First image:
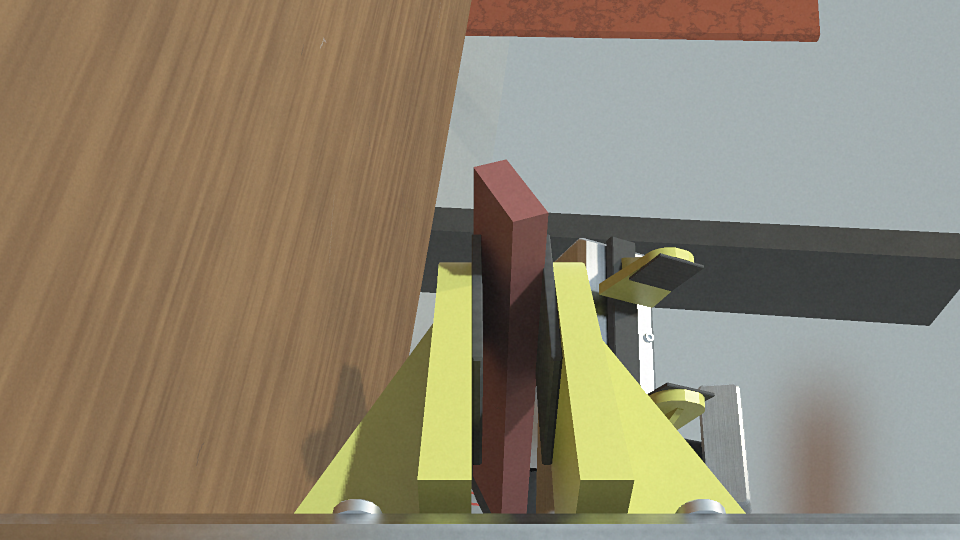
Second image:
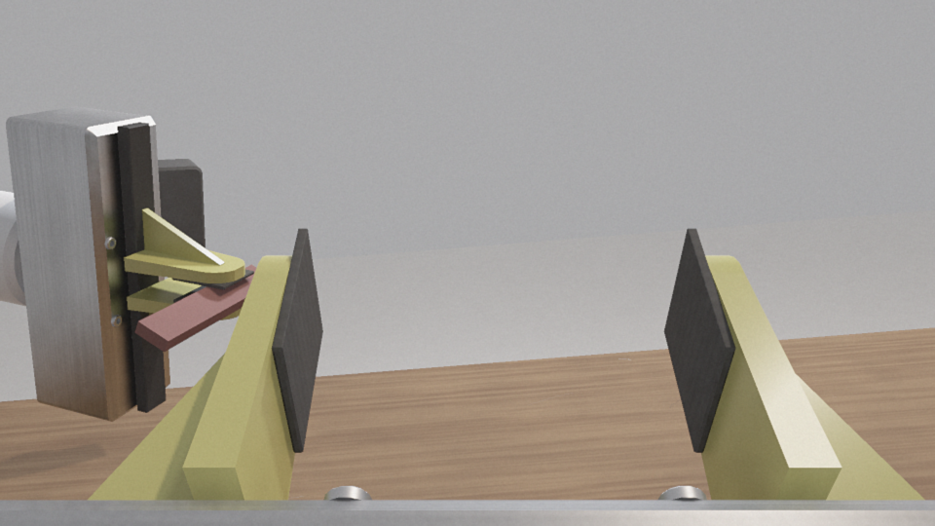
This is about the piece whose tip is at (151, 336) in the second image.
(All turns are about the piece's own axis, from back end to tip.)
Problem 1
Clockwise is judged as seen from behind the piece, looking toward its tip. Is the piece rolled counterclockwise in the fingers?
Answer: Yes

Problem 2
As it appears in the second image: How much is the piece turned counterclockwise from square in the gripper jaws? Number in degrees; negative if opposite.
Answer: -22
